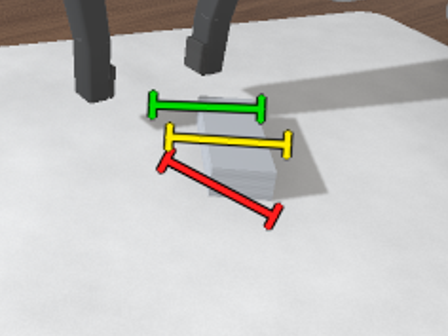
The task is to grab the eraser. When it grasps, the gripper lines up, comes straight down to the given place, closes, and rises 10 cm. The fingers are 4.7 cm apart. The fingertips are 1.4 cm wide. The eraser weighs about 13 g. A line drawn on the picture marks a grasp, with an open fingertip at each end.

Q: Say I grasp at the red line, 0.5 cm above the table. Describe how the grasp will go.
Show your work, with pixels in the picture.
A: Open fingertips: (166, 159) and (273, 216)
Way in: clear.
The fingers overlap it by 0.7 cm from their tips.
They meet a corner or a slope.
That's too steep for friction to hold.
Answer: It slips out as the fingers close.
